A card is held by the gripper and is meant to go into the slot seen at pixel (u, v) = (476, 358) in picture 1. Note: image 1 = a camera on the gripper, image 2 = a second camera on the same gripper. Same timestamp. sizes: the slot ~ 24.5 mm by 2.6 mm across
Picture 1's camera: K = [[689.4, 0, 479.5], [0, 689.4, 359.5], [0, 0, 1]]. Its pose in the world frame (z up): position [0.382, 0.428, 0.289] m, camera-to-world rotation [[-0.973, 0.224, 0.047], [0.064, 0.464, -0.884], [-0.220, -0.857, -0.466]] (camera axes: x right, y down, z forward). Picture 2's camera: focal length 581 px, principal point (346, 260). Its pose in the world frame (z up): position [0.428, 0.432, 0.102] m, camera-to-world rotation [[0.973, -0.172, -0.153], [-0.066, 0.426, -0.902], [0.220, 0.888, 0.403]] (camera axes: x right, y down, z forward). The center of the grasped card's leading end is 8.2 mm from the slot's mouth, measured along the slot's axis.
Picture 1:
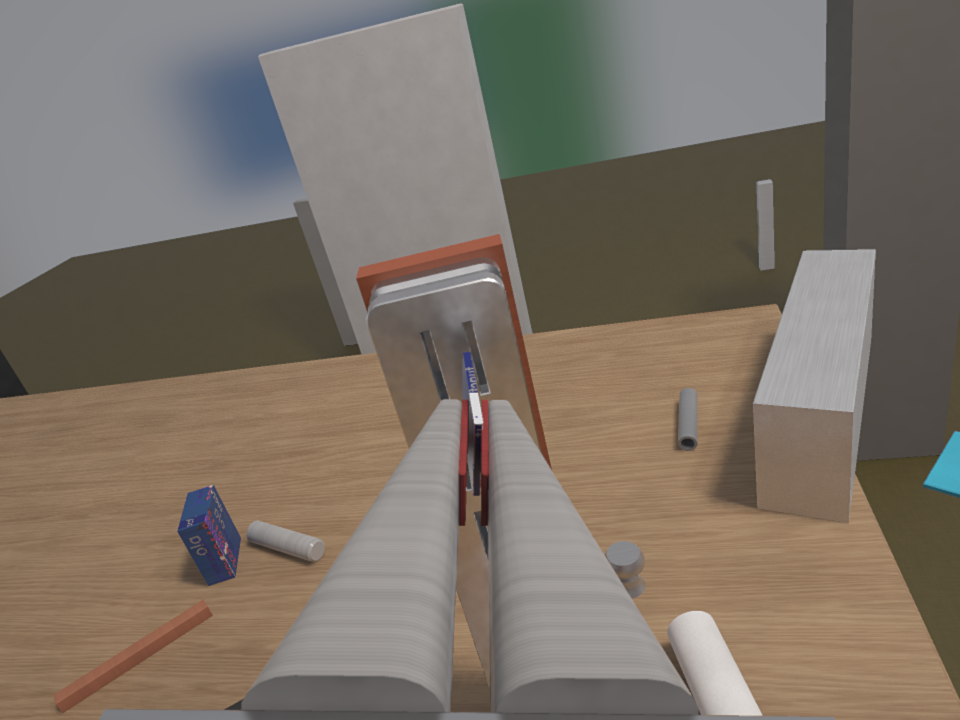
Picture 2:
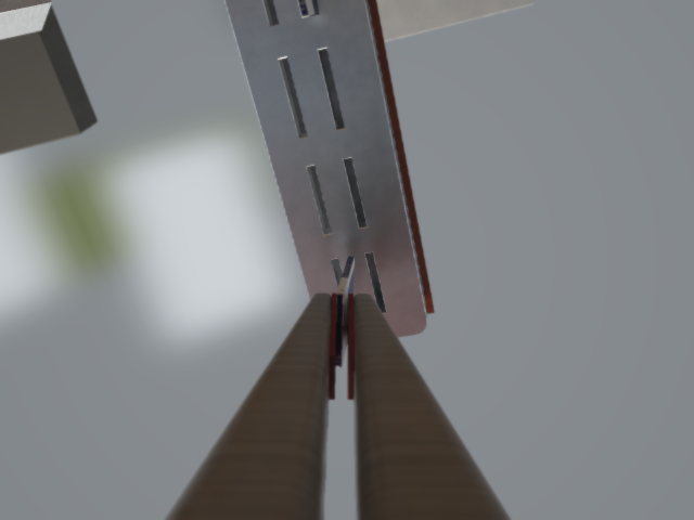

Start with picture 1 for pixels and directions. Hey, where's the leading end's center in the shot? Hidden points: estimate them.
(465, 387)
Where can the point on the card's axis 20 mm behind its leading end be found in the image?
(472, 430)
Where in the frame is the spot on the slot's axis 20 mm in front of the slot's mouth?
(480, 393)
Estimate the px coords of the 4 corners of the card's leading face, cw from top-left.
(462, 351), (470, 351), (469, 419), (461, 420)
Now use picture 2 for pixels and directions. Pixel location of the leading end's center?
(350, 289)
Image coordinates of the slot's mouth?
(342, 289)
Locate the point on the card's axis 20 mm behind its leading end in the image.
(343, 313)
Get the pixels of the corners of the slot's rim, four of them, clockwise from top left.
(330, 260), (338, 258), (353, 318), (346, 319)
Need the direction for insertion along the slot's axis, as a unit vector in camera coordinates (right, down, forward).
[0.07, -0.43, 0.90]
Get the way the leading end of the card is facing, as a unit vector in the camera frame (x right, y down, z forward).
[0.11, -0.34, 0.94]
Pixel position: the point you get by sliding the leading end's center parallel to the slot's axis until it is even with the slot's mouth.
(351, 278)
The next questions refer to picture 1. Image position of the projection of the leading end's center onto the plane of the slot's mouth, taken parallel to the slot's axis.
(464, 373)
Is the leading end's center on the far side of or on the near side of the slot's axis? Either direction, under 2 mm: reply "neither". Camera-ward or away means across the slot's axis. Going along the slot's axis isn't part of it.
far side
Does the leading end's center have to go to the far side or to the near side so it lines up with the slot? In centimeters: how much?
0.44 cm to the near side
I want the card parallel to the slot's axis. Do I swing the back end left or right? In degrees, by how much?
2° left
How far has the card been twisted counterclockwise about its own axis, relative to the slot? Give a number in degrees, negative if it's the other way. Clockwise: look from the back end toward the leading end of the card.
-14
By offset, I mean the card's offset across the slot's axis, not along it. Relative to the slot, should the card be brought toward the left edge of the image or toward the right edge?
It should be brought toward the right edge.
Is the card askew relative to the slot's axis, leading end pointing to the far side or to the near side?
near side
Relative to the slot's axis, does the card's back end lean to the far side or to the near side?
far side
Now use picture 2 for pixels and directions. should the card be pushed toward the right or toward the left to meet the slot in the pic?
toward the left
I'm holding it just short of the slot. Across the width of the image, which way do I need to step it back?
To the left.
